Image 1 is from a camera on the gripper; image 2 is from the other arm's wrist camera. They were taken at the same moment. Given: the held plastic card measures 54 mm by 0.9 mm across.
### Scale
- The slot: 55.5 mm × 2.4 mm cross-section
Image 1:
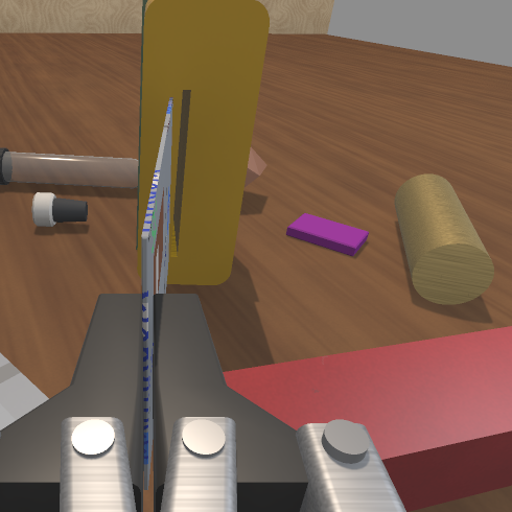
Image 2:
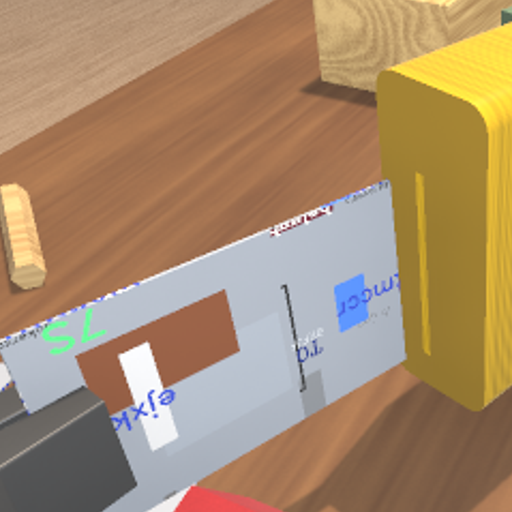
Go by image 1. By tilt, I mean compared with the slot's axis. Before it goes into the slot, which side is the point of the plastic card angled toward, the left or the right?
It's angled toward the right.
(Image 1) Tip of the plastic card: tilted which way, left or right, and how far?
5° to the right
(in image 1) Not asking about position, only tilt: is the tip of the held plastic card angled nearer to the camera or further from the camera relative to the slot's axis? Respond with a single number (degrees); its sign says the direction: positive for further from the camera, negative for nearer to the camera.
1
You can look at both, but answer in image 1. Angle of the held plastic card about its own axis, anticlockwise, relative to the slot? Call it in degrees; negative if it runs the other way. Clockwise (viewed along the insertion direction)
2
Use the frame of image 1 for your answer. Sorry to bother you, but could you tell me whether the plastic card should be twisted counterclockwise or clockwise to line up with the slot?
Clockwise
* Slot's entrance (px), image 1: (179, 181)
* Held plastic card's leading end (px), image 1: (169, 189)
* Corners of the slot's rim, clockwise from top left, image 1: (182, 89), (191, 90), (177, 257), (170, 256)
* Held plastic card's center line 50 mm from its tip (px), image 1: (159, 272)
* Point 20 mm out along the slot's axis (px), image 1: (183, 207)
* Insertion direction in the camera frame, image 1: [0.00, -0.55, 0.84]
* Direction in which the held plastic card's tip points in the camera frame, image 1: [0.08, -0.54, 0.84]
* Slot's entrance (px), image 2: (423, 270)
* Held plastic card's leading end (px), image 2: (398, 275)
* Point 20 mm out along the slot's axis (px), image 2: (364, 306)
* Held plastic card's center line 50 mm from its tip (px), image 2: (217, 366)
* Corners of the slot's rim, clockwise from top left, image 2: (415, 172), (423, 175), (430, 355), (423, 351)
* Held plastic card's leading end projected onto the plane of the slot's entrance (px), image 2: (413, 266)
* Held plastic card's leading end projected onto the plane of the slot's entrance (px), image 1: (168, 182)
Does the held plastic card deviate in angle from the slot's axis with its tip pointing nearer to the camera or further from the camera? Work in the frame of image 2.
Nearer
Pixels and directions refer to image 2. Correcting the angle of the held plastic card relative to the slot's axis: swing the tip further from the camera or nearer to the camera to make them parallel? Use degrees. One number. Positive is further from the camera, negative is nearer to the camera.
3
